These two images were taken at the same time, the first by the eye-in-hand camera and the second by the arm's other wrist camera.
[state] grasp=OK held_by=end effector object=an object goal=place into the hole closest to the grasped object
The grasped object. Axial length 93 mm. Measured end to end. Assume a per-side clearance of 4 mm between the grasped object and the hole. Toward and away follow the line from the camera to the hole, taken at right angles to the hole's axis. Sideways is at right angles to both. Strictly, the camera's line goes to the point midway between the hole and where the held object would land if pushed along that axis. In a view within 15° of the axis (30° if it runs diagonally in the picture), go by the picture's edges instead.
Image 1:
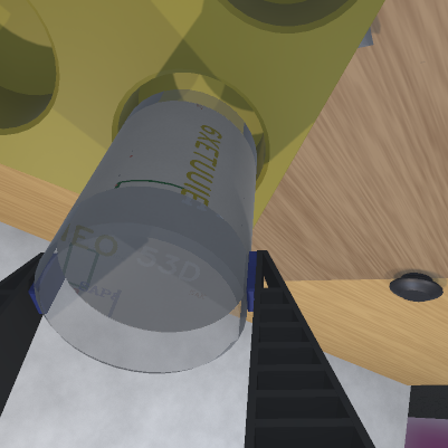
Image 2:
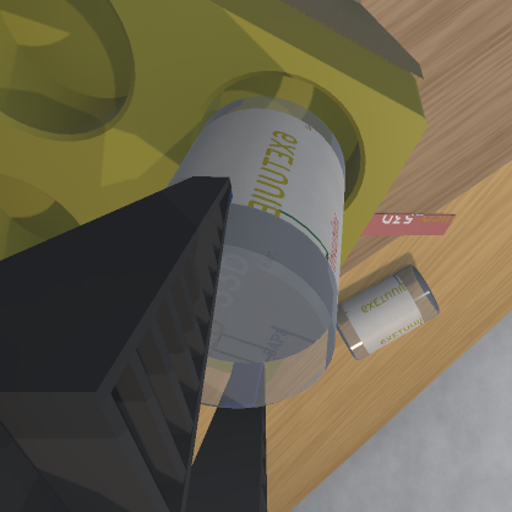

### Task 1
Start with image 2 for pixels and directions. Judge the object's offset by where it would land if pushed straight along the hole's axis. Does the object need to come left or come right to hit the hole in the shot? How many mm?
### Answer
Right, 2 mm
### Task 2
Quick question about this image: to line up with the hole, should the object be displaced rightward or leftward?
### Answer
It should be displaced rightward.
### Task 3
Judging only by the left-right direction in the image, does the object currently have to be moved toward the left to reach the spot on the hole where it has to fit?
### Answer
No
